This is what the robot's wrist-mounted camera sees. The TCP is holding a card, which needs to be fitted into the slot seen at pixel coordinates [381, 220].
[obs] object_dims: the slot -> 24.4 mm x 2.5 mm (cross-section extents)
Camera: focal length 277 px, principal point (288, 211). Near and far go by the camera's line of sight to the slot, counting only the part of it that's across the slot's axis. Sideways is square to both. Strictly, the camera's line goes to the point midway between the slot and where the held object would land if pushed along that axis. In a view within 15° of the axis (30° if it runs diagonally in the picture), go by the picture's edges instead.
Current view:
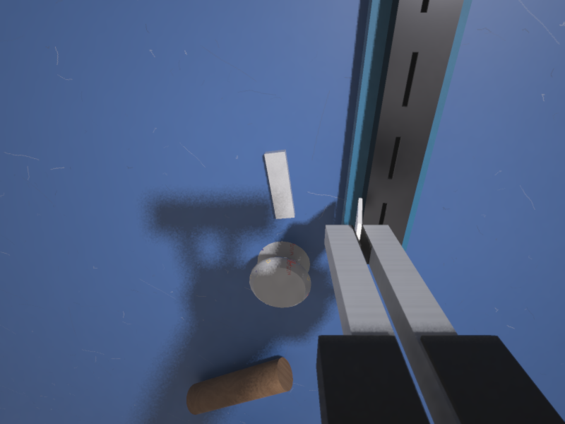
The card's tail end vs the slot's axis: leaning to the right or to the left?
left

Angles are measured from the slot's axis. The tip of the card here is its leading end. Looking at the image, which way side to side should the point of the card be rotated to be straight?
Left

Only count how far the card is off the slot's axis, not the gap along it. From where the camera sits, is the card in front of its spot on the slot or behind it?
in front

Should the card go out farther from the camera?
Yes

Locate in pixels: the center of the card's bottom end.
(358, 215)

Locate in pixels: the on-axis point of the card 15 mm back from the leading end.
(357, 227)

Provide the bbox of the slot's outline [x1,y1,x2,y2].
[376, 203, 387, 237]

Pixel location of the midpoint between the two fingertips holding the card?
(355, 234)

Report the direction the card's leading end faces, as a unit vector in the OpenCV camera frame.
[0.24, -0.45, 0.86]

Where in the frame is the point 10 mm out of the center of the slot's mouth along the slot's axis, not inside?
(385, 228)

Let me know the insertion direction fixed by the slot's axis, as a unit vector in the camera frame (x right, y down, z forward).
[0.10, -0.46, 0.88]

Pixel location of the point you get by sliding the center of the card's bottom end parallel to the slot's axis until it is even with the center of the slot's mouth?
(357, 214)
